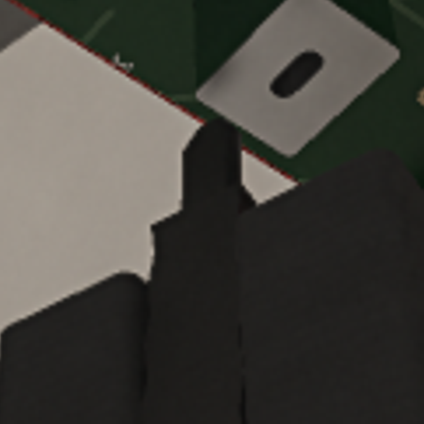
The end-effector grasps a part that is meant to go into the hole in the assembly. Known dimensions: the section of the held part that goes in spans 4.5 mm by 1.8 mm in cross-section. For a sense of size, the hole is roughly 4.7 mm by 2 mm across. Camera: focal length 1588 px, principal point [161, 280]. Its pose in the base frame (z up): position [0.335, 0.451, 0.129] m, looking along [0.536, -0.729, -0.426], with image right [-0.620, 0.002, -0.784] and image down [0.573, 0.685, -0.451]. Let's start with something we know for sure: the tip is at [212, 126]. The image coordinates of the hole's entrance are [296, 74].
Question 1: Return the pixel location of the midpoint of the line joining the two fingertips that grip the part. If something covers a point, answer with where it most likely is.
[218, 283]

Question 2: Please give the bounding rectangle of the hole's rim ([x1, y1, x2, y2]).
[270, 50, 323, 98]

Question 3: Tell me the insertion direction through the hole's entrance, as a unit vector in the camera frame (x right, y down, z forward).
[0.00, -0.68, 0.73]

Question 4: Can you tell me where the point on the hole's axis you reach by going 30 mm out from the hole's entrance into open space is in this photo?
[331, 387]

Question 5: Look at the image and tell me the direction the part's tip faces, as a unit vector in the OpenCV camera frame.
[0.03, -0.67, 0.75]

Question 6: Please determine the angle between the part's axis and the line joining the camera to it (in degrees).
36

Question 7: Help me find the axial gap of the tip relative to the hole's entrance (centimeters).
0.26

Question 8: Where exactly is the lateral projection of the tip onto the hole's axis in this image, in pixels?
[299, 96]

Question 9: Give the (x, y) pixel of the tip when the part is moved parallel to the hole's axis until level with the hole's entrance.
[211, 104]

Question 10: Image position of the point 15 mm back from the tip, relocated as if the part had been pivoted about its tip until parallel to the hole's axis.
[218, 271]

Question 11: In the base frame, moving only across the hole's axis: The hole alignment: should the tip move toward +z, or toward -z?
-z

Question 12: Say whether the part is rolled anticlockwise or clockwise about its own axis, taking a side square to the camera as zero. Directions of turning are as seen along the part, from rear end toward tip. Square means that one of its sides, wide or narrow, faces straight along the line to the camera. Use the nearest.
Anticlockwise

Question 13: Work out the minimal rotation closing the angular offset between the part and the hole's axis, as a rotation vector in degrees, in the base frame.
[-2, 0, 0]

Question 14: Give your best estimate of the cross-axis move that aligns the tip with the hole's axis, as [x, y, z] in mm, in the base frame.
[-5.7, 0.0, -3.1]

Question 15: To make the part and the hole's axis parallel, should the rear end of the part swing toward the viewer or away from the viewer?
Away

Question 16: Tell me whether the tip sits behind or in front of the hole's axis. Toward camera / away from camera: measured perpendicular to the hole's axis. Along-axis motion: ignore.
Behind

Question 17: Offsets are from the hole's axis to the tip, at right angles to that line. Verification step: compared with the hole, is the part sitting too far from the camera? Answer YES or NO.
YES

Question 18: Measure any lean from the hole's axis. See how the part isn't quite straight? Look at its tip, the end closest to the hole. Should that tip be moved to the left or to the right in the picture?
Left

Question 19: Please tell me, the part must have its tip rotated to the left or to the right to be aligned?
To the left.

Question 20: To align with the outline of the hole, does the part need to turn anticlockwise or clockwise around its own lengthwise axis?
Anticlockwise

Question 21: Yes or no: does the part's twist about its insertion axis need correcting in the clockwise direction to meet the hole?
No

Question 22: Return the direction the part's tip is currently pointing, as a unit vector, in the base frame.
[0.00, -1.00, -0.04]

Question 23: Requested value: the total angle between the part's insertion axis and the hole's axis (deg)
2
